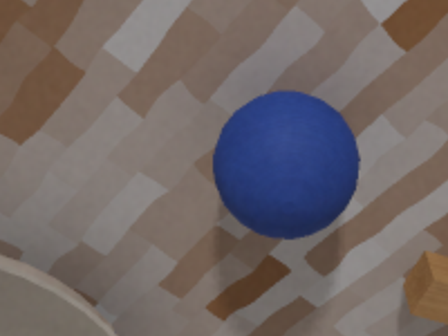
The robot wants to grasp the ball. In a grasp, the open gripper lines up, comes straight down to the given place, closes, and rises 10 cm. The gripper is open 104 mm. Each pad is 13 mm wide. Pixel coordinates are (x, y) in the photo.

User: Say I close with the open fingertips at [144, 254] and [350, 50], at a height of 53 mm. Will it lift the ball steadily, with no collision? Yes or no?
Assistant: No
